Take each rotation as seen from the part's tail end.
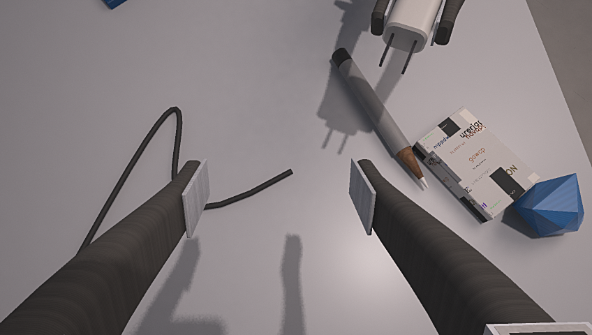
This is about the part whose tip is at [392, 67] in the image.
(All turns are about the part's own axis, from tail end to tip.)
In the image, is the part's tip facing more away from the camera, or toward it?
Toward
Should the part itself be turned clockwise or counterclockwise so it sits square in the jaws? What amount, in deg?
8 degrees clockwise
